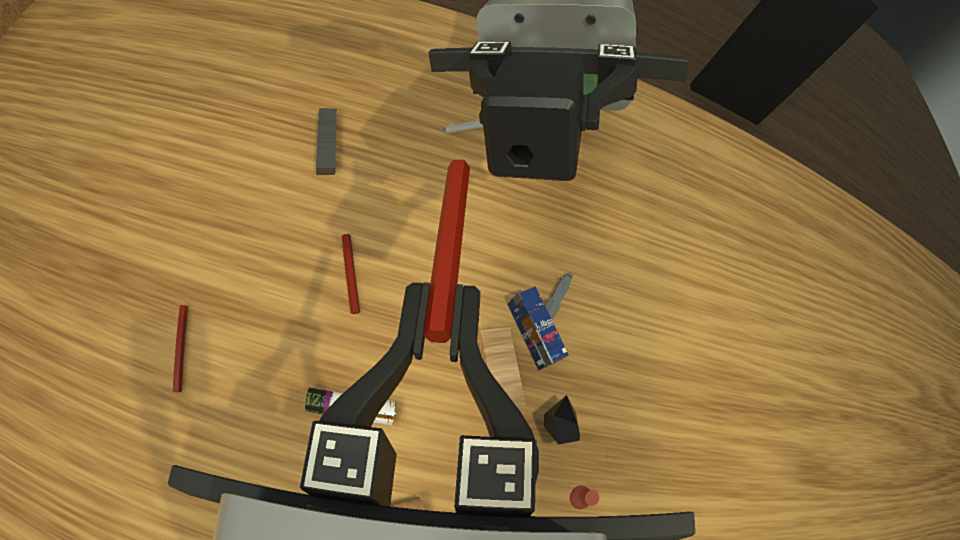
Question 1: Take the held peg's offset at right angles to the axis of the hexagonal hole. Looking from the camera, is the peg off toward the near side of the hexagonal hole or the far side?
Far side

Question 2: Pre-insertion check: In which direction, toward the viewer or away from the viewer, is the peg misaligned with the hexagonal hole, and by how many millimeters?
Away from the viewer, 12.4 mm

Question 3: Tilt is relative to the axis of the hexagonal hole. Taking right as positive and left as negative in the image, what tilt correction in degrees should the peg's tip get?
11°

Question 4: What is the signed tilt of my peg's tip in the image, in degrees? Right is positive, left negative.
-11°

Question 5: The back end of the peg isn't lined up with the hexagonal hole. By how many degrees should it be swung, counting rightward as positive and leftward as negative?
-11°

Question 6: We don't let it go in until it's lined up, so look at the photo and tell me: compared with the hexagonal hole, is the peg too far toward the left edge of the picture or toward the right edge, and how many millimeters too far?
Toward the left edge, 18.4 mm

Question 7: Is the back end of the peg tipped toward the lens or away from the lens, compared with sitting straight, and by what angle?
Away from the lens, 3°

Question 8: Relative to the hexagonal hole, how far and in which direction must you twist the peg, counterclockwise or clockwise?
Twist it 7° counterclockwise.

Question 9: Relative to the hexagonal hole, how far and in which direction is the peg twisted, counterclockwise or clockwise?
It's twisted 7° clockwise.

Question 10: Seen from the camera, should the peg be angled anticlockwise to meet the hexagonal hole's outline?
Yes
